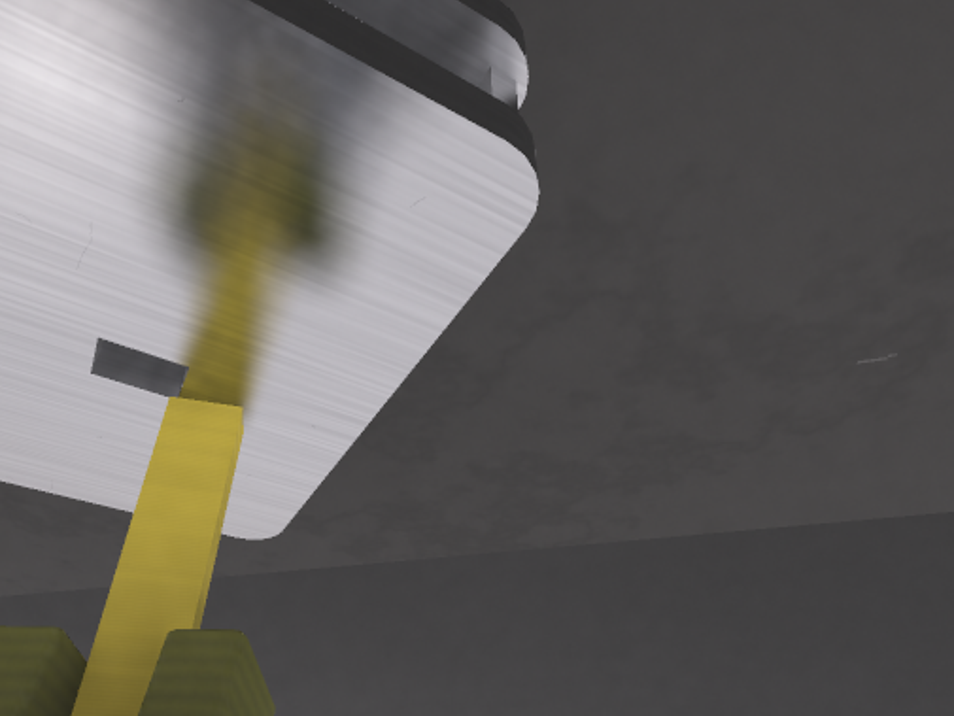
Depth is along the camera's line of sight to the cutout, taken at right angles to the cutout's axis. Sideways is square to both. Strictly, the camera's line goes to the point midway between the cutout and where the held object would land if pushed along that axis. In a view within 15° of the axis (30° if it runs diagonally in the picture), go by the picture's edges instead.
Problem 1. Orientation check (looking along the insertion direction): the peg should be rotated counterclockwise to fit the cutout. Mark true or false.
False

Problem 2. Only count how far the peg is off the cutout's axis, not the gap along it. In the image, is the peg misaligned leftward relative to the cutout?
No

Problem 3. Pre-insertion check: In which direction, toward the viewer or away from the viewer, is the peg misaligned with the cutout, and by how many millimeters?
Away from the viewer, 5 mm

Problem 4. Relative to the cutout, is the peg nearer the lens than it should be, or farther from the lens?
Farther
